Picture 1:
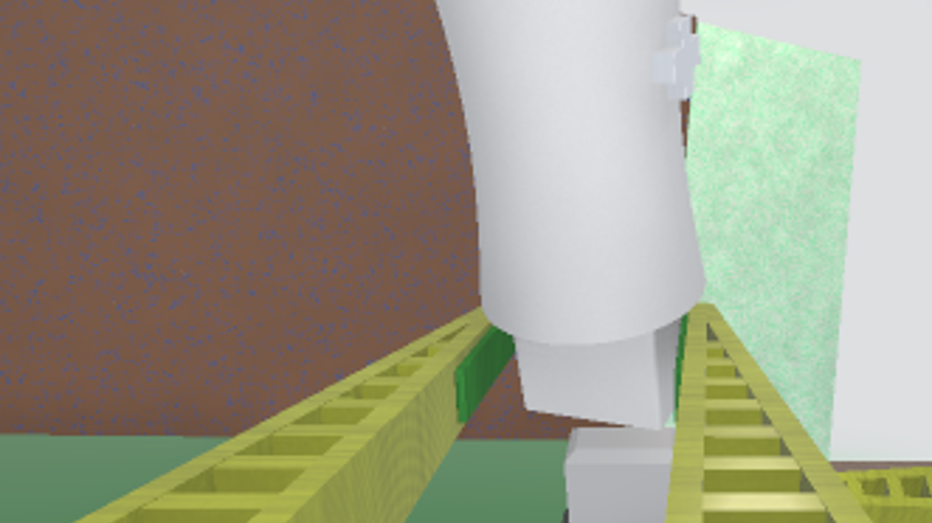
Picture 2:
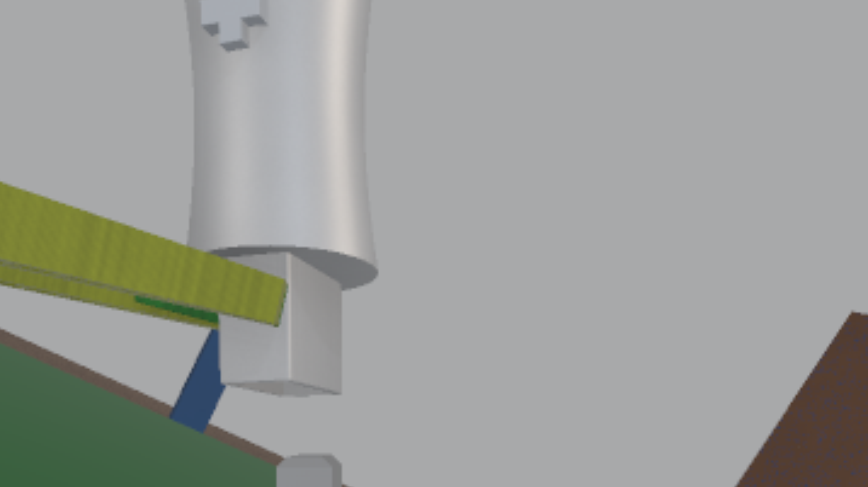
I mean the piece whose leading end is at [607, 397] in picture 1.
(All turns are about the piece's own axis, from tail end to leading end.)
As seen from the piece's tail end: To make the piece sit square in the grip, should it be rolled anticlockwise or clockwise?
anticlockwise
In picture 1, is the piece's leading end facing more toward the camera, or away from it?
away
